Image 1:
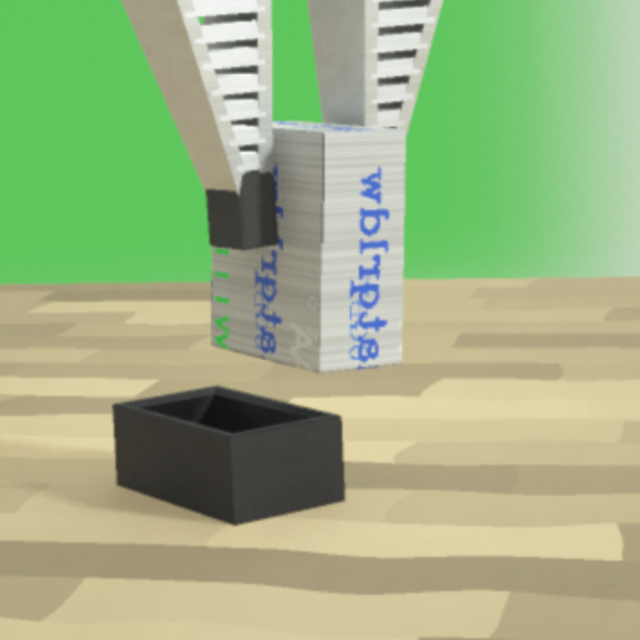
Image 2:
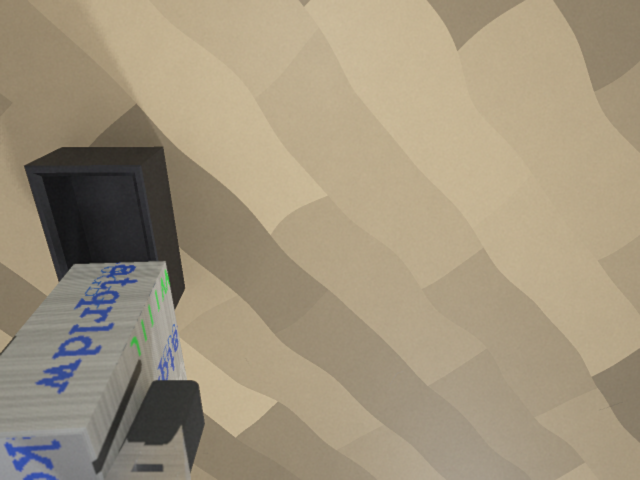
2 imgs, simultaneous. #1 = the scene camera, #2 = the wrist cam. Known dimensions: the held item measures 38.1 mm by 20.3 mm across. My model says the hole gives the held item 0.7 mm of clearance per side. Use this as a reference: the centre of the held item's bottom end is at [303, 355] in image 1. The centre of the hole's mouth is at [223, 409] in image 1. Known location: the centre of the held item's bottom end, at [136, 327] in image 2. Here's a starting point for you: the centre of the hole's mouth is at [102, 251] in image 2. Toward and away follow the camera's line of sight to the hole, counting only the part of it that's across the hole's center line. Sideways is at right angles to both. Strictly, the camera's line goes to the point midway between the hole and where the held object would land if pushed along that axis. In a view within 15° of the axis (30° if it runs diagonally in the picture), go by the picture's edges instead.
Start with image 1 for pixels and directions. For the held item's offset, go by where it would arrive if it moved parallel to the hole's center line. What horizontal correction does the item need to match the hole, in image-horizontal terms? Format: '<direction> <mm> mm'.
left 17 mm
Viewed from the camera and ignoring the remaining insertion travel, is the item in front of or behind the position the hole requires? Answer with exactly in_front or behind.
in_front
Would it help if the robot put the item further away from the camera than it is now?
Yes
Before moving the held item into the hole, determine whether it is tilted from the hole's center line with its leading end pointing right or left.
Left
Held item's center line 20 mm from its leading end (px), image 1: [304, 258]
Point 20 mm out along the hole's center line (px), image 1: [218, 314]
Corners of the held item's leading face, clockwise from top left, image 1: [214, 346], [288, 339], [397, 365], [320, 374]
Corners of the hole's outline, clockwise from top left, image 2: [38, 177], [130, 177], [156, 314], [78, 314]
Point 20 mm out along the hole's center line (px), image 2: [63, 293]
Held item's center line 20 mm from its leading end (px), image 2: [108, 388]
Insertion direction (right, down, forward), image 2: [-0.02, -0.44, 0.90]
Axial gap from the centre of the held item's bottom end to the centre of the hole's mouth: 12 mm
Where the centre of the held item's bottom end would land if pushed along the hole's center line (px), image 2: [151, 301]
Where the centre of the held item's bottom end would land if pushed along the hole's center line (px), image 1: [306, 412]
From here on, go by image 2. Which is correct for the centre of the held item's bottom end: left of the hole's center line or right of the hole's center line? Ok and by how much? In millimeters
18 mm right
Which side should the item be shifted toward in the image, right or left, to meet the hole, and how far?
Left, 18 mm
